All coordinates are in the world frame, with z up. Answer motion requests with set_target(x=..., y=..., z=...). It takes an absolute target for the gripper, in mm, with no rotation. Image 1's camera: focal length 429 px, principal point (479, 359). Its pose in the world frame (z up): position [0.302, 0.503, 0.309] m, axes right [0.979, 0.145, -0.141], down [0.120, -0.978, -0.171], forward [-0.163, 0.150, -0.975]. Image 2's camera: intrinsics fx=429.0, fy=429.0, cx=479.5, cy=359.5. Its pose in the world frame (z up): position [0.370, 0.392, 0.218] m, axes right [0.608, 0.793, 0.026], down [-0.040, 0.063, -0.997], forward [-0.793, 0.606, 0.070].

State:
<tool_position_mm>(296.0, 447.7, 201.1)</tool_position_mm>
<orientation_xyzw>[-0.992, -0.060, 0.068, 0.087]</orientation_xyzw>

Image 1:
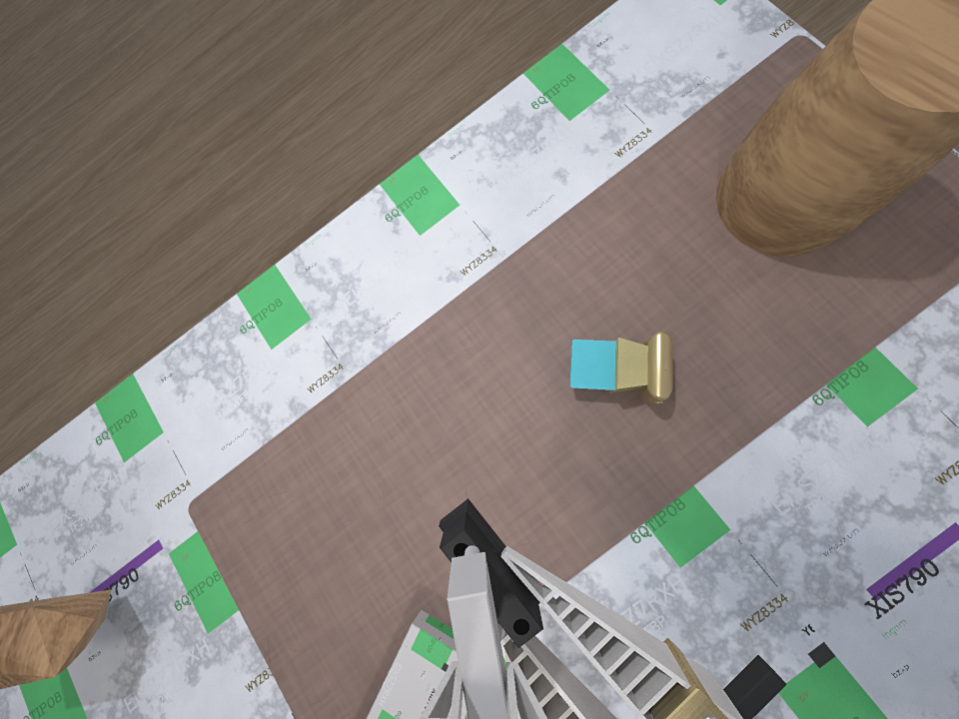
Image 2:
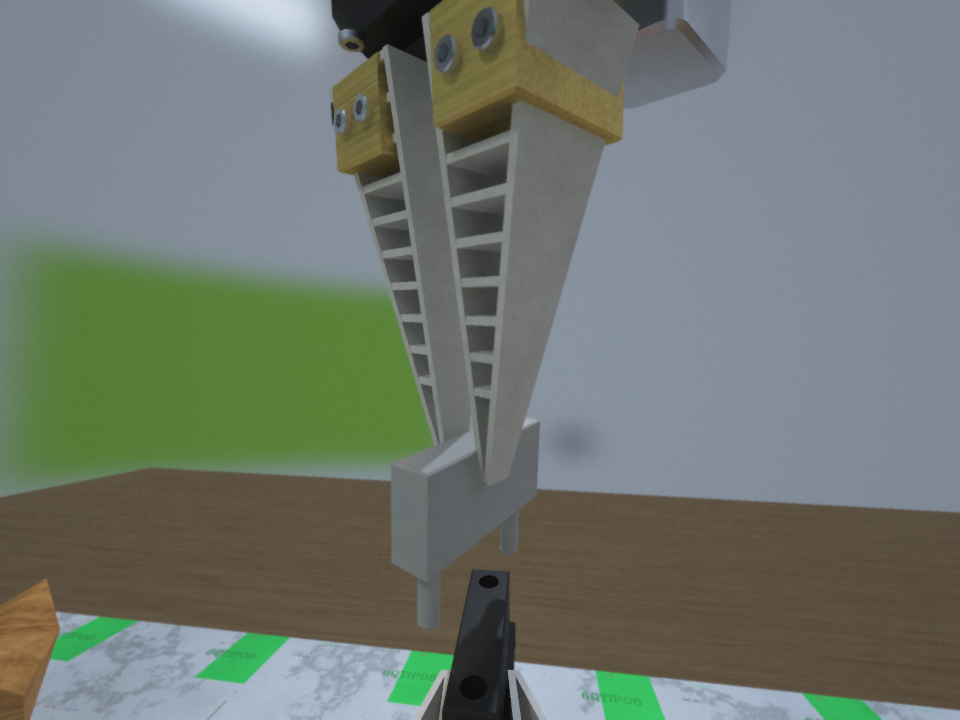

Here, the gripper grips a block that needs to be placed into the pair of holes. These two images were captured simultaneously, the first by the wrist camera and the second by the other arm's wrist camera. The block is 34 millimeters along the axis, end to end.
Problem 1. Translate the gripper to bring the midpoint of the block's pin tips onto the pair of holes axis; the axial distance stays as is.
set_target(x=299.1, y=447.5, z=200.6)

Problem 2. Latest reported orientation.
[-0.992, -0.060, 0.068, 0.087]
